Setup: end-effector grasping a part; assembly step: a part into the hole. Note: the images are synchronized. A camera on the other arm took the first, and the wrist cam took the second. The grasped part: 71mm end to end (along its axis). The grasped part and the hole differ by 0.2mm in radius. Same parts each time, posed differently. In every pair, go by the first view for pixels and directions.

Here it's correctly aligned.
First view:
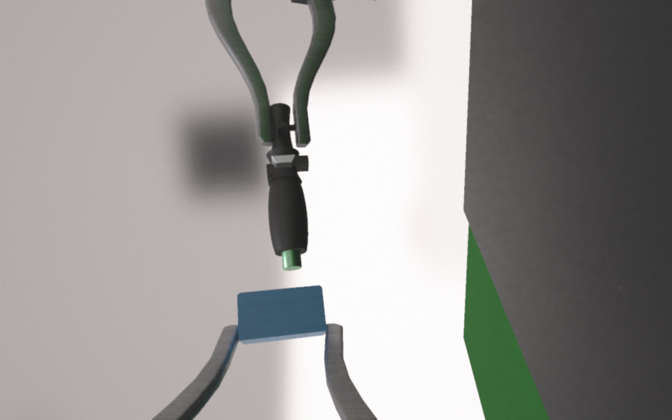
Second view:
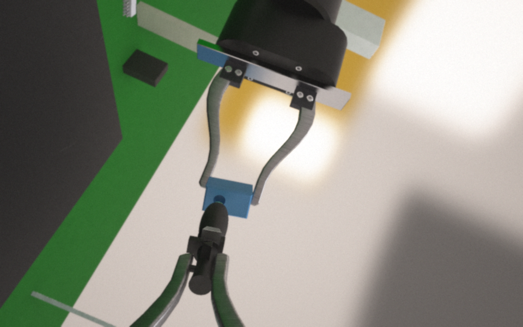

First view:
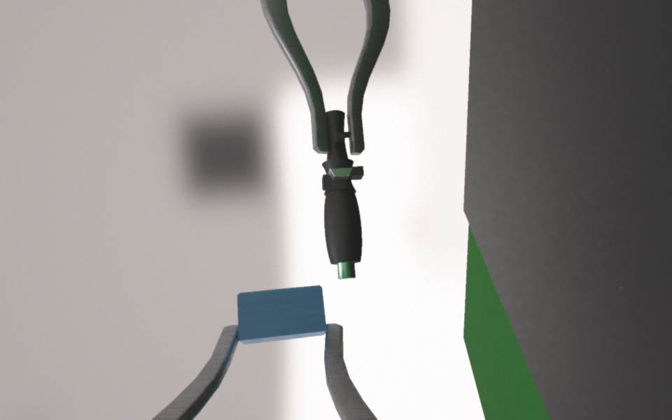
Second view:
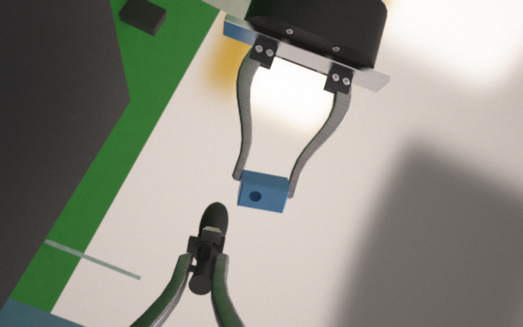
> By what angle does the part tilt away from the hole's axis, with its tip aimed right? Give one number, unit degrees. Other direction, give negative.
-2
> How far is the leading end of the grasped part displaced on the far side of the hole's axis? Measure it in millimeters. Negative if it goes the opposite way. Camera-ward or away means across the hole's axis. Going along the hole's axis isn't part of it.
10.8
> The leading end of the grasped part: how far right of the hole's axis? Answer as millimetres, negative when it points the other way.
20.5
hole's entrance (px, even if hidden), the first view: [294, 291]

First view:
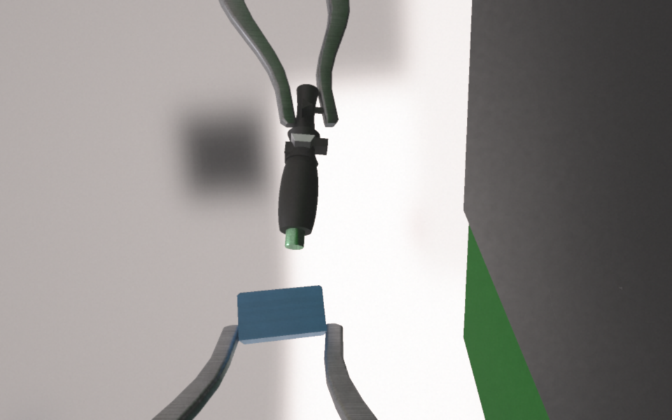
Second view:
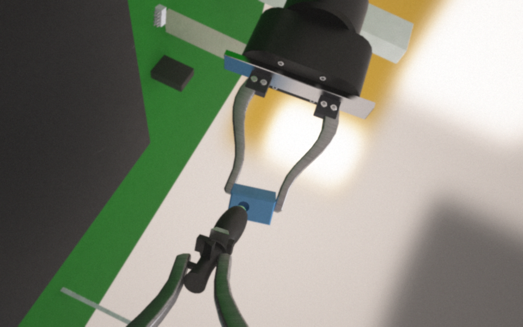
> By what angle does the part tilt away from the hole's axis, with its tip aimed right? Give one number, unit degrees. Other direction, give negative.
-9
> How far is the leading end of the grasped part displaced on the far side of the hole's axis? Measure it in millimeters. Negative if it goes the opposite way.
-4.7
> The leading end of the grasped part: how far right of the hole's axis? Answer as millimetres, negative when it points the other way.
1.3
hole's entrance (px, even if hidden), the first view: [294, 291]

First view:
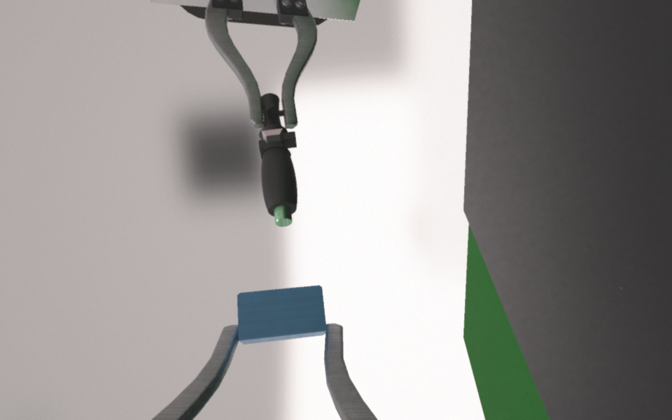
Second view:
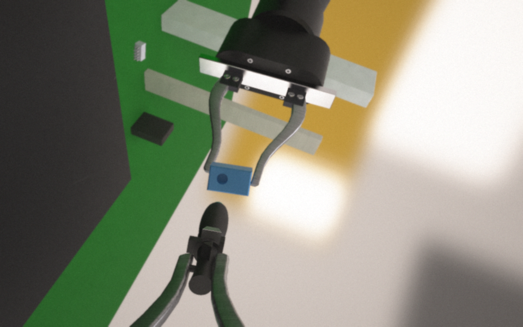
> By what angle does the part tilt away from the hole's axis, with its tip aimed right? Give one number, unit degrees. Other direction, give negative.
2
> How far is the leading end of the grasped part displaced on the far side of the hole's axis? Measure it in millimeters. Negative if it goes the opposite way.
10.4
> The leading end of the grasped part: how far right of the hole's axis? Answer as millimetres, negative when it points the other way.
-1.9
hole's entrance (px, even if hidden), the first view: [294, 291]

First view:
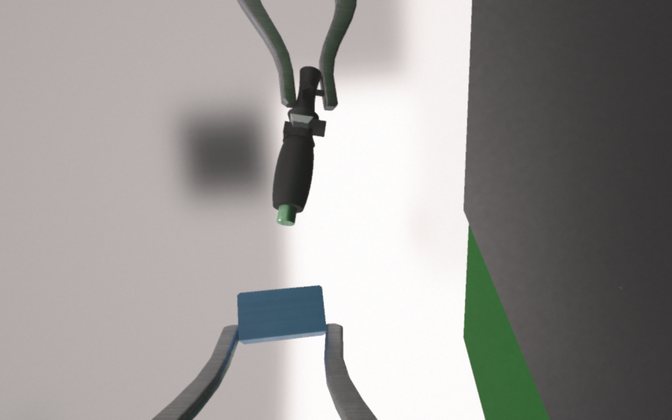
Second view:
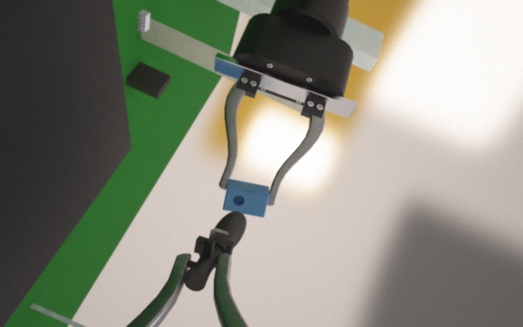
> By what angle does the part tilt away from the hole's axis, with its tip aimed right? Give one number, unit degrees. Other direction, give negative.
-13
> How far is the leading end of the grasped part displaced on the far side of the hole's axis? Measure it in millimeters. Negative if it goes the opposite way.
-1.0
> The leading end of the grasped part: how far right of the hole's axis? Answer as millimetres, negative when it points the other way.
-1.2
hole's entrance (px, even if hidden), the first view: [294, 291]
